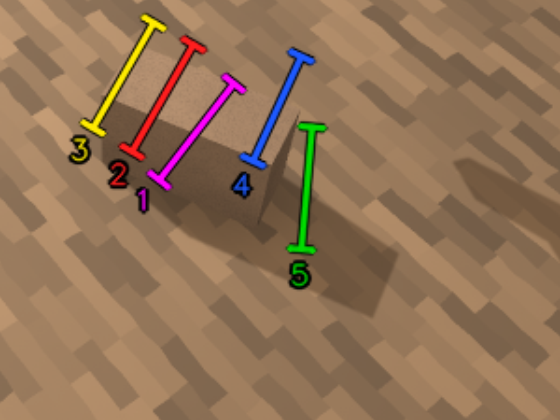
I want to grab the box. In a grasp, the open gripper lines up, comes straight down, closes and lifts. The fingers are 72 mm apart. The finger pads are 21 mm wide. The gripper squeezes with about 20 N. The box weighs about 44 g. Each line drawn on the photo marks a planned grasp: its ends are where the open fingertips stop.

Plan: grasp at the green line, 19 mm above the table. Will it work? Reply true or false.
false
